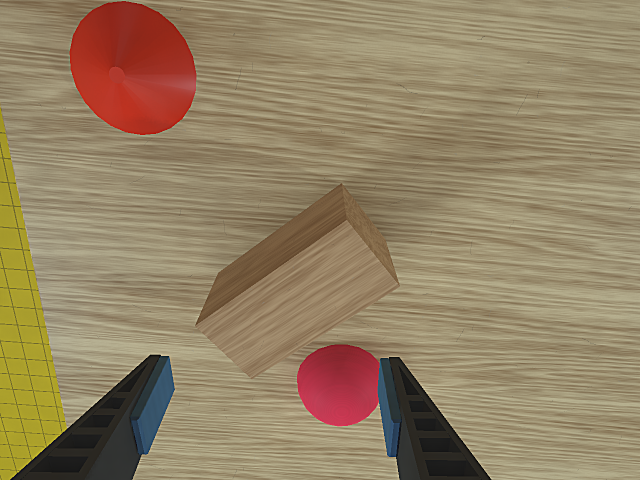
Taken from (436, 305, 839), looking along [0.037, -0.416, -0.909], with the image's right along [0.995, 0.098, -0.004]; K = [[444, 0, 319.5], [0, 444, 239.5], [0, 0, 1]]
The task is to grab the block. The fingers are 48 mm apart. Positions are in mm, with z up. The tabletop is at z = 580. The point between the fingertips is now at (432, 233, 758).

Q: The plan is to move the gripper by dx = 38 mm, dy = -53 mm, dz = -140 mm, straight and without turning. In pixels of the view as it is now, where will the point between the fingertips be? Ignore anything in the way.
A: (359, 281)

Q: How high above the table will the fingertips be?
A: 37 mm

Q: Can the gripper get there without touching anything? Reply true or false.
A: false

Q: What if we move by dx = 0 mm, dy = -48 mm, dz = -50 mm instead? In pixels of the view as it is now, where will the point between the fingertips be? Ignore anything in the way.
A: (280, 382)

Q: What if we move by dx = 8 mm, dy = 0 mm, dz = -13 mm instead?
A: (309, 341)

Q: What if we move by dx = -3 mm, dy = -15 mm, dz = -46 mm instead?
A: (276, 312)

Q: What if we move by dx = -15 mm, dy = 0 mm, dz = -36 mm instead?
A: (237, 288)

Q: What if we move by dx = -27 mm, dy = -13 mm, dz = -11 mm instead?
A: (177, 374)

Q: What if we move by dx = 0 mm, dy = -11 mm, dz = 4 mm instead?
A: (271, 421)
